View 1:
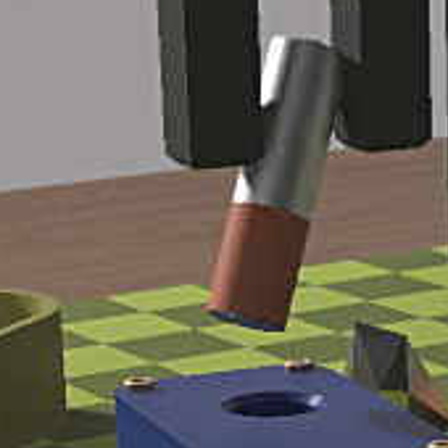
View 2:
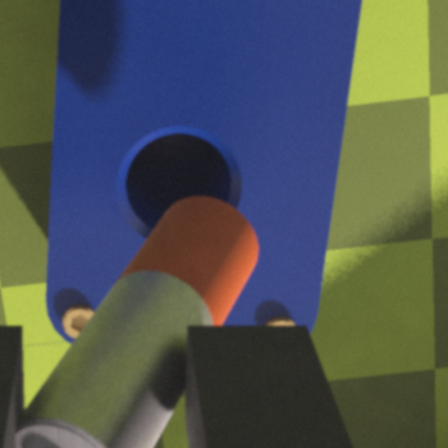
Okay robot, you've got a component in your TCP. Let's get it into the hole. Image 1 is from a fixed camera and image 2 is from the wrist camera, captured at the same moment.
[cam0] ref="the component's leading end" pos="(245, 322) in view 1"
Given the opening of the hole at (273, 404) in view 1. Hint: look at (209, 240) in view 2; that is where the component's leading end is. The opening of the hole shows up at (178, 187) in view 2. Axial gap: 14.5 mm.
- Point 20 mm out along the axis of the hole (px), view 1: (269, 293)
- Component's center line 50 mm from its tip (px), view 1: (310, 49)
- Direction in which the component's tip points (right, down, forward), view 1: [-0.23, 0.97, -0.05]
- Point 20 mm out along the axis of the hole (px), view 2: (187, 232)
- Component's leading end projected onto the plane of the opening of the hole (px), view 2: (201, 207)
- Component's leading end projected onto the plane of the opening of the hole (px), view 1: (248, 402)
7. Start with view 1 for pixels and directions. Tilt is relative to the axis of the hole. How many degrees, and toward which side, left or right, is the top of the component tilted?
16 degrees, right
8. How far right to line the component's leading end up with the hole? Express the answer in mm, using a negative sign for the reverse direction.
4.4
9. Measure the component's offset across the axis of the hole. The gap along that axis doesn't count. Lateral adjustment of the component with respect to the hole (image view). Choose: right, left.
Right
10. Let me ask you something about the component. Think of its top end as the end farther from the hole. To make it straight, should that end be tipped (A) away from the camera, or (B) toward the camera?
B
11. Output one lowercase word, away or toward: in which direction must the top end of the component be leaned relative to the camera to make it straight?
toward
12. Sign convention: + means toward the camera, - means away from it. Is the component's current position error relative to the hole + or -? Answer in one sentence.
The error is -.
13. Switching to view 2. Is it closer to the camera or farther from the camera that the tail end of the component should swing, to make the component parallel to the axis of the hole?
Closer
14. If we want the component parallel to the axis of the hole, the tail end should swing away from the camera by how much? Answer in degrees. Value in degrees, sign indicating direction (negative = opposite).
-7
